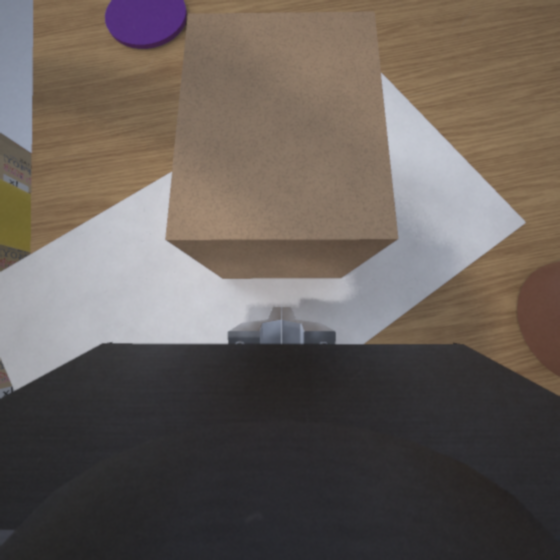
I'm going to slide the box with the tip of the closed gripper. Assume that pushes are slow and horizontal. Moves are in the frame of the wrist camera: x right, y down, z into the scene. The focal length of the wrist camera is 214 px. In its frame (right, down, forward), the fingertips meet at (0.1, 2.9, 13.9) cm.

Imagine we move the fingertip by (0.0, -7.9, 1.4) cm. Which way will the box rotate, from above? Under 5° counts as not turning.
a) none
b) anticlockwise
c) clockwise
a

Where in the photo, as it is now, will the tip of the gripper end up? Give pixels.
(281, 211)

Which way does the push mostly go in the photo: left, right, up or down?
up

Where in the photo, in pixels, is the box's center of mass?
(281, 175)

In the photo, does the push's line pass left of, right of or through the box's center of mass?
Through it

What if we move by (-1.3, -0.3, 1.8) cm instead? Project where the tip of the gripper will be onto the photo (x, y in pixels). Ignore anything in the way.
(264, 316)

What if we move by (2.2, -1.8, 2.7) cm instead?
(309, 295)
